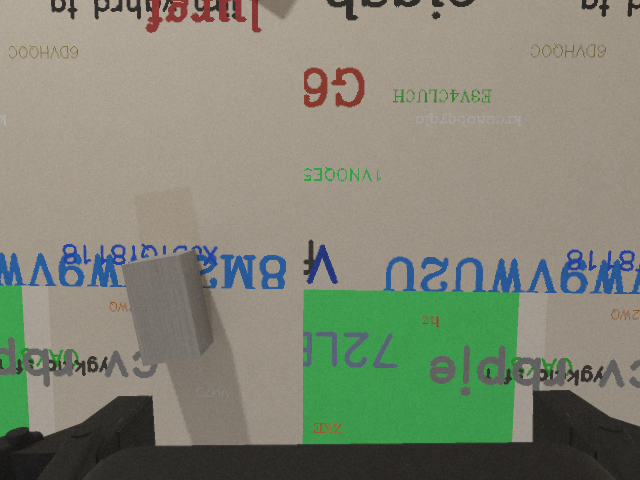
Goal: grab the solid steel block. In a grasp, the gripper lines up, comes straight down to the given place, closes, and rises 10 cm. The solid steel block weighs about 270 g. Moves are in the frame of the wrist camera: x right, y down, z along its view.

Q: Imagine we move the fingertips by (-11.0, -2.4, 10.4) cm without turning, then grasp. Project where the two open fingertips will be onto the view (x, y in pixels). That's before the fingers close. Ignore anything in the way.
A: (11, 297) and (218, 292)

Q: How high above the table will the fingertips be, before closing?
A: 0.9 cm

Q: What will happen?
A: It's held firmly, and lifts cleanly.

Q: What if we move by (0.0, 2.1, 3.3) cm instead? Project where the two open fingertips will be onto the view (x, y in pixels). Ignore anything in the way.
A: (187, 447) and (488, 444)

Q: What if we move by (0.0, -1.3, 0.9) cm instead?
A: (165, 371) and (518, 366)
